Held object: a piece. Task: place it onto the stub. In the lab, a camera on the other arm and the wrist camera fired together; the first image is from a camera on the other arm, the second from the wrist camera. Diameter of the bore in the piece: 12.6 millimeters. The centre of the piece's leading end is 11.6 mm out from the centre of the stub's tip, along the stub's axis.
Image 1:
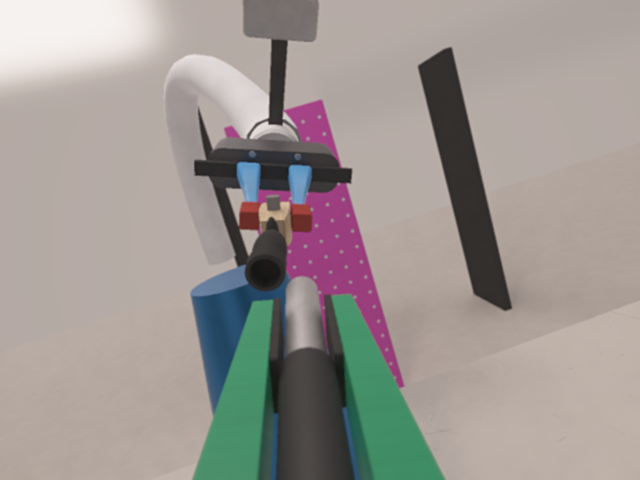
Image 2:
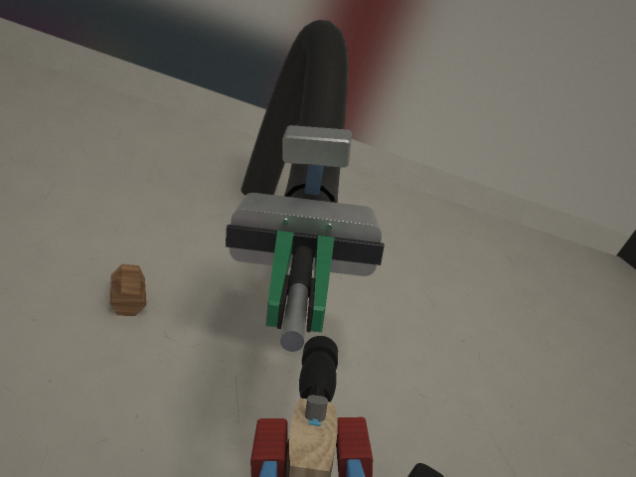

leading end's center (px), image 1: [265, 273]
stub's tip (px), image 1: [301, 291]
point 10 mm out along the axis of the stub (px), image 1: [301, 281]
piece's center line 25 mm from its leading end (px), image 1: [270, 250]
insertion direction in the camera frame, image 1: [0.07, 0.27, -0.96]
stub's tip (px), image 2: [292, 341]
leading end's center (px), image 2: [320, 351]
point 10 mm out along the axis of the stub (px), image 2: [290, 353]
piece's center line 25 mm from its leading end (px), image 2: [317, 381]
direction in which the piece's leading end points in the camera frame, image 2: [0.06, -0.27, 0.96]
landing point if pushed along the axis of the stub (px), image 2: [321, 337]
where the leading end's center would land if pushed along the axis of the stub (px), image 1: [263, 284]

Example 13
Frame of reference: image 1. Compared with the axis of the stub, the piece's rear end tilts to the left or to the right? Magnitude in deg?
right, 2.2°

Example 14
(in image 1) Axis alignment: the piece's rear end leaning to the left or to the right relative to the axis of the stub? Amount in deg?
right, 2.2°

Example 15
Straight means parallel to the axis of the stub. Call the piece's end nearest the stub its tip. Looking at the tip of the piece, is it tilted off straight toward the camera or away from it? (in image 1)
Away

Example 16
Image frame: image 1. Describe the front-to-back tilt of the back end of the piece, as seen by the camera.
Leaning toward the camera

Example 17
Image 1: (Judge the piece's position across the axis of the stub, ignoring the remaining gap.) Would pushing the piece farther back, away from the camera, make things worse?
No

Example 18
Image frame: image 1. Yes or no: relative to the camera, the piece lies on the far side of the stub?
No

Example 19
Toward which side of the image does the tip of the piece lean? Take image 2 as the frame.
Right

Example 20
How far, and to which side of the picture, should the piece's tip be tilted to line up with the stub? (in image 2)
2.5° to the left
